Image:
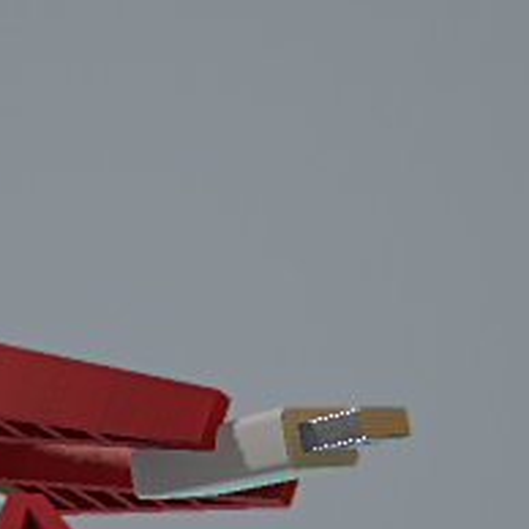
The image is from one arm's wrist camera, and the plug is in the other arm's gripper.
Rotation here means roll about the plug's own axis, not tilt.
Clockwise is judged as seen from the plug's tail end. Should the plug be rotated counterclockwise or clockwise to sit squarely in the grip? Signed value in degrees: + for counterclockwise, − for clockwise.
25
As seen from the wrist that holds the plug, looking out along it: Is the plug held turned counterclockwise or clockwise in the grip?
clockwise
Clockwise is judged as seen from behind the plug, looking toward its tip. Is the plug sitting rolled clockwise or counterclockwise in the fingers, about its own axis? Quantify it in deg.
clockwise, 25°
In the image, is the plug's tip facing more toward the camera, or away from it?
toward
